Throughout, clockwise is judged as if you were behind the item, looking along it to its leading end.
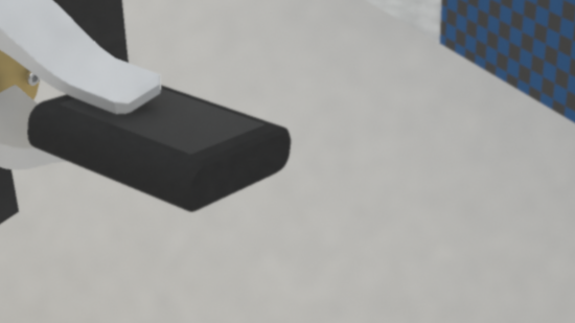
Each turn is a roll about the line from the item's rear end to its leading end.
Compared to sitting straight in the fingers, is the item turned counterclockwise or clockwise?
counterclockwise
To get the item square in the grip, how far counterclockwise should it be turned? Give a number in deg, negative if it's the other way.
-13.1
